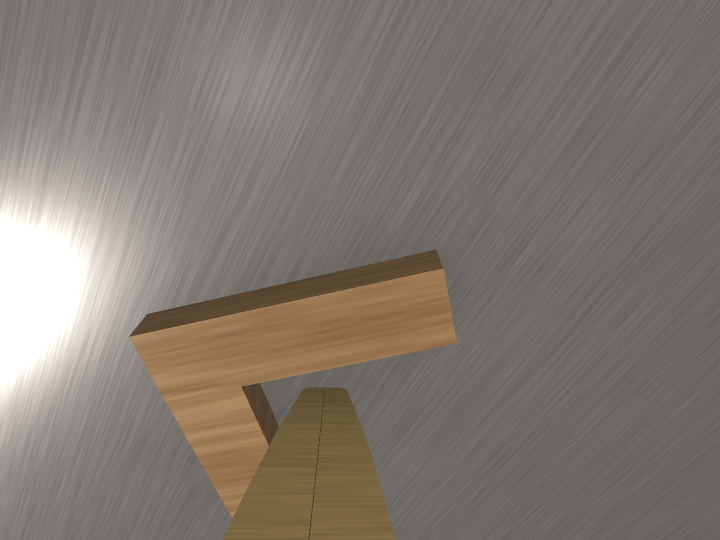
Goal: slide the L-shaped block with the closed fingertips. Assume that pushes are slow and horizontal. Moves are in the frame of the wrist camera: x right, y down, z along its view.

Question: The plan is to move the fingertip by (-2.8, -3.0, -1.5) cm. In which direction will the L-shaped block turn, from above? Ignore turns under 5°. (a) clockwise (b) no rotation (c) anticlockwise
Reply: c
